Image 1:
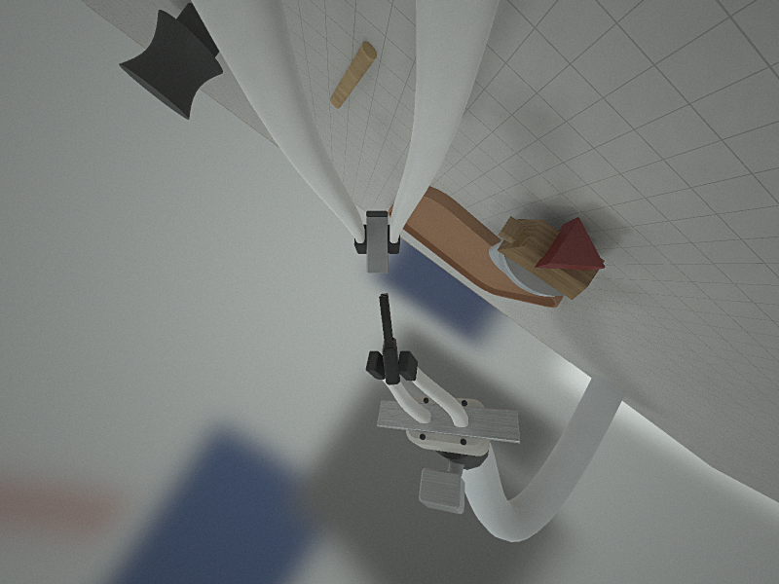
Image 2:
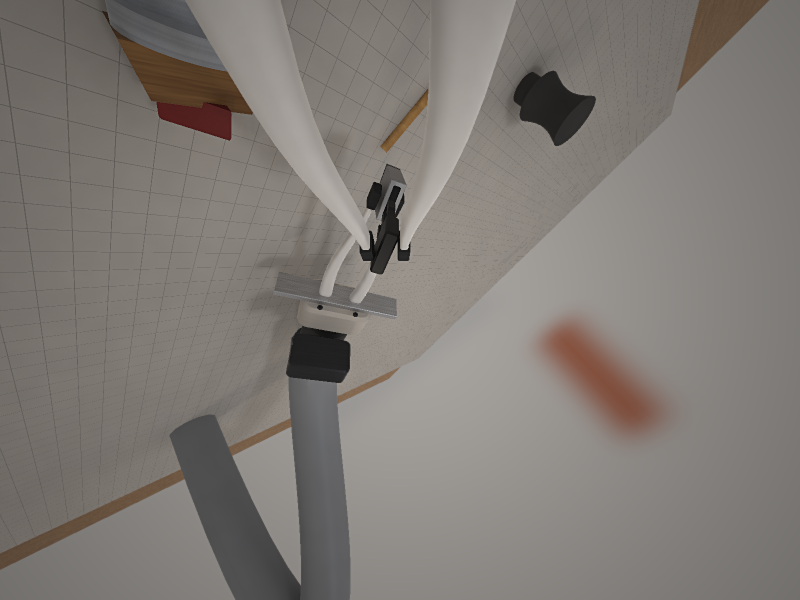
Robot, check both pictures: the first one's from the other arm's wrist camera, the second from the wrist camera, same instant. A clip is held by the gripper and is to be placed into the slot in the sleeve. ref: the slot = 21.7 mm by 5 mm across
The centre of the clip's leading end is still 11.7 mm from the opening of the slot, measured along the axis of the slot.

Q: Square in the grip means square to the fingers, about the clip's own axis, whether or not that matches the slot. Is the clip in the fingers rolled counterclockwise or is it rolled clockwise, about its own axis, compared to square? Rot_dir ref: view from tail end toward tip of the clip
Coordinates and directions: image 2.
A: clockwise

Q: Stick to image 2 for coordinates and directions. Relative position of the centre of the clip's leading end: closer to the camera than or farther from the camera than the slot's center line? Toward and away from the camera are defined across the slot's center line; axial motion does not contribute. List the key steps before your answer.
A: Image 2: tip at (386, 215), slot at (391, 202)
Image 1: tip at (383, 294), slot at (378, 272)
Let g be the gap along the axis, d the offset away from image 2's camera, and s the offset to the right in image 2
s ≈ -4.6 mm
In image 2 it looks 6.0 mm out along the axis: 0.4 g + 0.92 d + 0.03 s = 6.0
In image 1 it looks 11.9 mm out along the axis: 1.0 g + 0.04 d - 0.03 s = 11.9
Solving: g = 11.7 mm, d = 1.6 mm
=> farther

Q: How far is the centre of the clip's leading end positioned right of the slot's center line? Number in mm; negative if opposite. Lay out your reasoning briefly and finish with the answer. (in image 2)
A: Tip at (386, 215), slot at (391, 202)
Gap along the axis ≈ 11.7 mm
Pushed straight in, it lands at (384, 206)
Its miss has a component of 7.4 px left
Scale that way ≈ 1.6 px/mm
Offset = 7.4 / 1.6 = 4.6 mm
=> -4.6

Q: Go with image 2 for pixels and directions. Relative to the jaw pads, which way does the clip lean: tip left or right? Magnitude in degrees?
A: 0°

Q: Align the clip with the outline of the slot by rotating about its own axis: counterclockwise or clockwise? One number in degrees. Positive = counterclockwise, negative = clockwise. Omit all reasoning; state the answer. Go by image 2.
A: -1

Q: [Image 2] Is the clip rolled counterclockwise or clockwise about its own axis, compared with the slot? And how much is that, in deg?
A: 1° counterclockwise

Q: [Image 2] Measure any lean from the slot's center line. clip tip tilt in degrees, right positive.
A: 7

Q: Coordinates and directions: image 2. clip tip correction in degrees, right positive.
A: -7

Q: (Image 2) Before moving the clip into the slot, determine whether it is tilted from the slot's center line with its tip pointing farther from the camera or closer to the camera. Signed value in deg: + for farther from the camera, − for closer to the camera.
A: +2

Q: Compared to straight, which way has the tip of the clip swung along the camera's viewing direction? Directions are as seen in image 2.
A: Away from the camera

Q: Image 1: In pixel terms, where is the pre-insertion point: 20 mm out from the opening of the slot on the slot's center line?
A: (378, 309)

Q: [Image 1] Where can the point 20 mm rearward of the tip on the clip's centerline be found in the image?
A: (388, 332)

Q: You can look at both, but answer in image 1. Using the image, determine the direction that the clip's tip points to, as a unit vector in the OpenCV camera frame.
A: [-0.11, -0.99, -0.07]

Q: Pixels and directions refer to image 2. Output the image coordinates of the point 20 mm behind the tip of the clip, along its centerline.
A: (385, 231)

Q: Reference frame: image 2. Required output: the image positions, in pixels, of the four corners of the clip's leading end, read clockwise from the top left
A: (388, 199), (395, 202), (384, 229), (377, 227)

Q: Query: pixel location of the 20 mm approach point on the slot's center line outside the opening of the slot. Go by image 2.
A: (394, 217)

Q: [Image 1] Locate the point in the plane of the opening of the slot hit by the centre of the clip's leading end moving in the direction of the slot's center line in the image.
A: (383, 272)

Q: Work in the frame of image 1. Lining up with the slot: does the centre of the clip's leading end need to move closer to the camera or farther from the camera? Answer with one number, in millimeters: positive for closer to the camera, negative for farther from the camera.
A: -3.9

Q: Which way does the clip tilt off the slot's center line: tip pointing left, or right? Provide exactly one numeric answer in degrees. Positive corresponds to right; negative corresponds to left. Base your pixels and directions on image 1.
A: -7

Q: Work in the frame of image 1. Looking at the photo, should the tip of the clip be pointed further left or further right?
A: It should be pointed further right.
